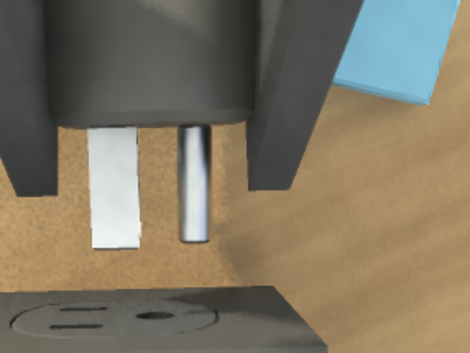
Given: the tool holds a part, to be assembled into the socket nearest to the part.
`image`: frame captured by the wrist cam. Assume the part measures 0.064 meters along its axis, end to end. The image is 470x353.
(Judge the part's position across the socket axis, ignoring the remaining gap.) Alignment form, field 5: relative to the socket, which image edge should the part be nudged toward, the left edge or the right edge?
Left edge

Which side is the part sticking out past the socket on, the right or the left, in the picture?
right
